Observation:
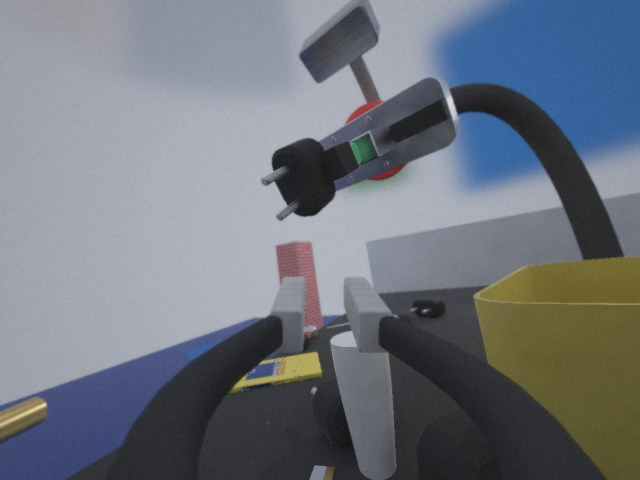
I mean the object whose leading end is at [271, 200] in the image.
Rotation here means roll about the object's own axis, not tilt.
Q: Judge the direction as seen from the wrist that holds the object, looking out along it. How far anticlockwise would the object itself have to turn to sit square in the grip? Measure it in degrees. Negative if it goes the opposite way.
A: -12
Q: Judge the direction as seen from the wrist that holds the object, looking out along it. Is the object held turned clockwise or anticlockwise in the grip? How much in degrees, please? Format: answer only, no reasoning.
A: anticlockwise, 12 degrees
